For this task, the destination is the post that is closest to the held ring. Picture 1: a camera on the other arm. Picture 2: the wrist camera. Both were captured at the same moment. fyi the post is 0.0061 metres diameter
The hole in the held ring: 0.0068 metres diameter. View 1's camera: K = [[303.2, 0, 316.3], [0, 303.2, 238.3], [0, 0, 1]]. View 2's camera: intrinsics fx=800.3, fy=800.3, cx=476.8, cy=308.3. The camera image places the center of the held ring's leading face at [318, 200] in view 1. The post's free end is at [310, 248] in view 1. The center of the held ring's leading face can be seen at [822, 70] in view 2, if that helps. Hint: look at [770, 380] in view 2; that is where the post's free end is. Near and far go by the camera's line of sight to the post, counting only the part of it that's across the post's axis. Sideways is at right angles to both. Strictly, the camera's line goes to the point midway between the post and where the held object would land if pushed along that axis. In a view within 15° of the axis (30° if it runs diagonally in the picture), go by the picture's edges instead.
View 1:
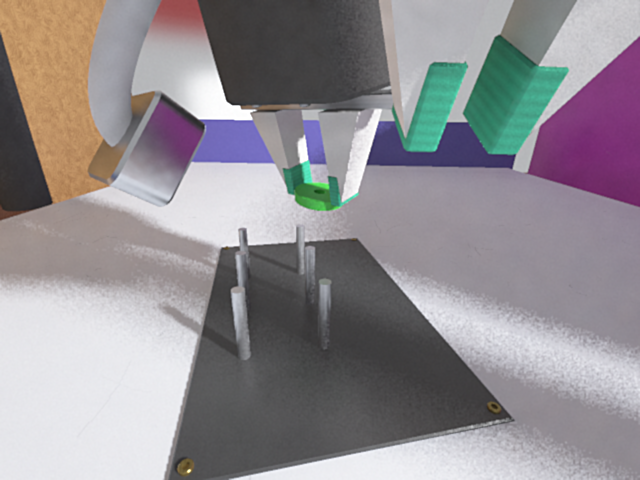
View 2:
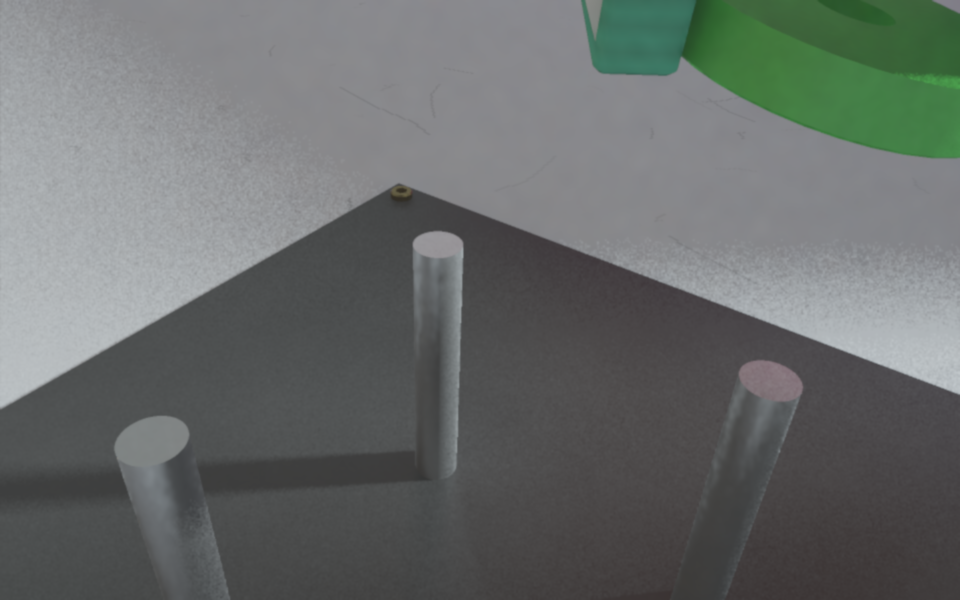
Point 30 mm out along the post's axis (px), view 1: [310, 199]
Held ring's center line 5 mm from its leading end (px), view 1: [319, 192]
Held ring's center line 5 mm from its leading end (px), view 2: [851, 12]
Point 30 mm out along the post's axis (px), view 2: [870, 84]
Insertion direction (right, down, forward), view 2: [-0.04, 0.81, 0.59]
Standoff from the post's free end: 28.3 mm
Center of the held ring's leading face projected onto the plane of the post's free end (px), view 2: [744, 331]
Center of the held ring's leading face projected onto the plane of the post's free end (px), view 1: [318, 244]
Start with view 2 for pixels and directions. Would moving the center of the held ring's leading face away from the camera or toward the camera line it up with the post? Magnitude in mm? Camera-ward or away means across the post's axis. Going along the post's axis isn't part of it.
Toward, 6.8 mm
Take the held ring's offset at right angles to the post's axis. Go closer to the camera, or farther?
Closer.
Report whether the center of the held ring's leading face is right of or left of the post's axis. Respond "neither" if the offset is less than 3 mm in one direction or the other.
Left
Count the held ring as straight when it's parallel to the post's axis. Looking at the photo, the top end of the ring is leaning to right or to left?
right
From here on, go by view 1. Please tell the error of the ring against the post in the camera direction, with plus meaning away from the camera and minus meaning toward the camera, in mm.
+5.9 mm
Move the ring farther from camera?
No
